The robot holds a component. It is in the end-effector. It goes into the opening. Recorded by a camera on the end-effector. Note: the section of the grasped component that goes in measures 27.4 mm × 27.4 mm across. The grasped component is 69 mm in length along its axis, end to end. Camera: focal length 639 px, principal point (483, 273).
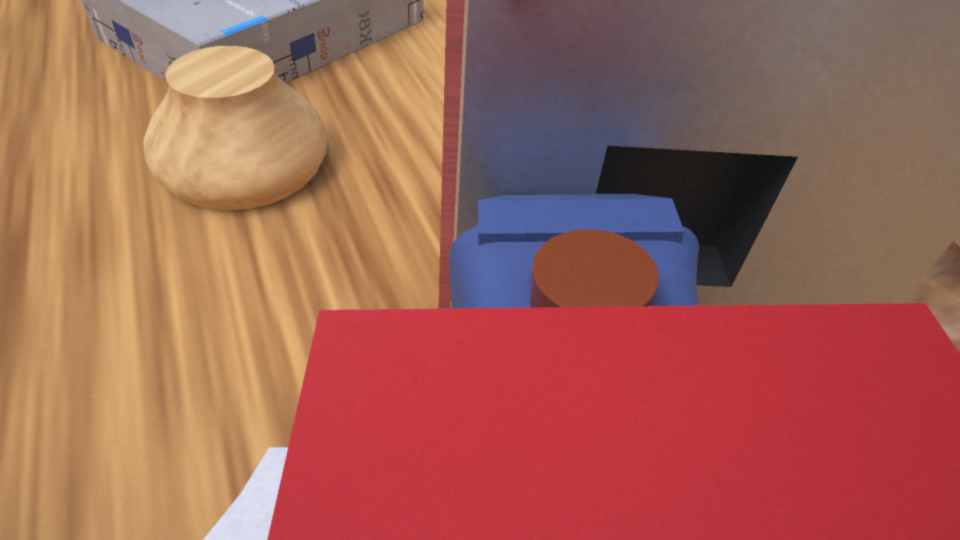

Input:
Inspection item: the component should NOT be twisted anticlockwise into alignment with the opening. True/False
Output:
True

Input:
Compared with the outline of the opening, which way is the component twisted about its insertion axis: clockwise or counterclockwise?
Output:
It's twisted counterclockwise.

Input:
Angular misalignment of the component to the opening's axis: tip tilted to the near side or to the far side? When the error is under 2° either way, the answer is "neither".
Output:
neither

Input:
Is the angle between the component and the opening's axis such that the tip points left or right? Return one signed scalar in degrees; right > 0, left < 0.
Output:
-1

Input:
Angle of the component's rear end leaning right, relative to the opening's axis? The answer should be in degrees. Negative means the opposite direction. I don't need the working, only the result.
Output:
1

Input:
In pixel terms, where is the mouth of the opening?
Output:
(675, 223)

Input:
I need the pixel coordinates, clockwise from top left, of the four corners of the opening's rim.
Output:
(607, 145), (798, 156), (731, 287), (574, 279)

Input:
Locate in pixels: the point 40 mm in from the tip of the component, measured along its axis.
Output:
(597, 467)

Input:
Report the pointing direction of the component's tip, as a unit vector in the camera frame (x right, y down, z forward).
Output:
[-0.02, -0.70, 0.71]

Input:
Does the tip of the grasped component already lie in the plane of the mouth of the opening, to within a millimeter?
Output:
Yes

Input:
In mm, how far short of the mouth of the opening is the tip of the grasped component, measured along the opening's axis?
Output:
0.6 mm

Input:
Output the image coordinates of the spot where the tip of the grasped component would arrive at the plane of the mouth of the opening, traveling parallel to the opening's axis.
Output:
(562, 240)
